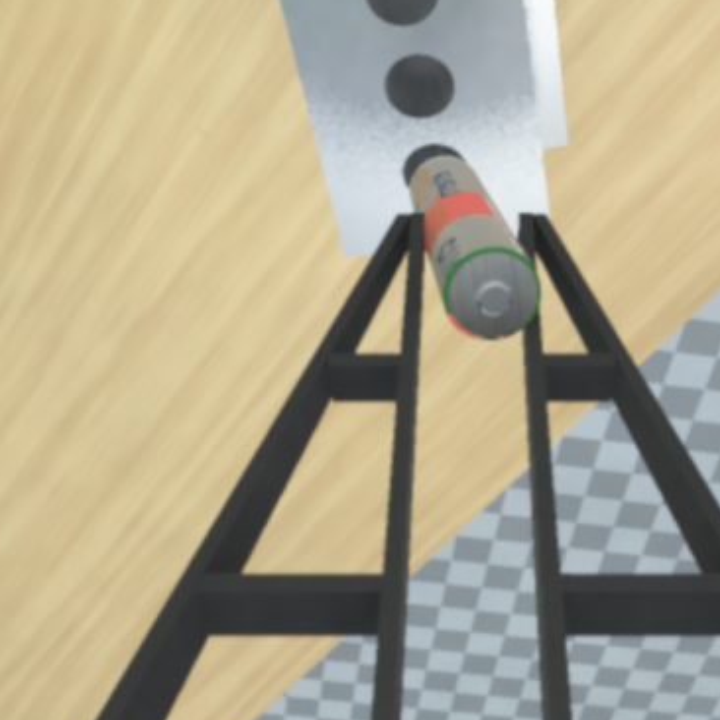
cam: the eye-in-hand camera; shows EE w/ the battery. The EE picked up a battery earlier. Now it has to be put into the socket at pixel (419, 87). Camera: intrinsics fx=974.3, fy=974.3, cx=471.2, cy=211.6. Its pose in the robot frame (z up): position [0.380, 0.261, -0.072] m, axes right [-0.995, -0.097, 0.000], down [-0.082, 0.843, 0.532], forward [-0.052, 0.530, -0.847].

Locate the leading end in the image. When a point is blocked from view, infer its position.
(444, 190)
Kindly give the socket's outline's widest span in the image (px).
70 px
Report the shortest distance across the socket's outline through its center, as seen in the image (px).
64 px
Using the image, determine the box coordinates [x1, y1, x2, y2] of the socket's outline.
[384, 54, 454, 118]
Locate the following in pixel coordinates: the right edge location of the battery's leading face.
(478, 192)
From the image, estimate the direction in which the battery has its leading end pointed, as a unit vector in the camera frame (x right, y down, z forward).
[-0.14, -0.27, 0.95]
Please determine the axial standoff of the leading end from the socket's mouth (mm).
26.1 mm
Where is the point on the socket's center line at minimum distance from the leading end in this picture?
(411, 163)
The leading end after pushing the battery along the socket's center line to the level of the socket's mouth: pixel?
(448, 111)
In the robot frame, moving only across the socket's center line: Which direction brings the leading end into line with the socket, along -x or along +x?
+x
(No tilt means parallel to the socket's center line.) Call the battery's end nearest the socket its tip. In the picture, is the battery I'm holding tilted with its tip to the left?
Yes
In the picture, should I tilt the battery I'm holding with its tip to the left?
No
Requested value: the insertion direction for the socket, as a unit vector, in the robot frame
[0.00, 0.00, -1.00]
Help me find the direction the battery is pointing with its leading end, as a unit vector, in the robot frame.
[0.11, 0.29, -0.95]
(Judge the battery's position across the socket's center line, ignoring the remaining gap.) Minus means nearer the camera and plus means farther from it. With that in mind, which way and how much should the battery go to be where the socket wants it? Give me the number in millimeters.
-4.1 mm
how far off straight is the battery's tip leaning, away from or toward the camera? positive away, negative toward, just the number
+17°
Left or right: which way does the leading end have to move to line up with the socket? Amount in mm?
left, 5.1 mm
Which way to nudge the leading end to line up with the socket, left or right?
left
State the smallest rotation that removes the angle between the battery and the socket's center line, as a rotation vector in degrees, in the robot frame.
[-17, 7, 0]
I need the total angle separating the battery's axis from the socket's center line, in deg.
18°
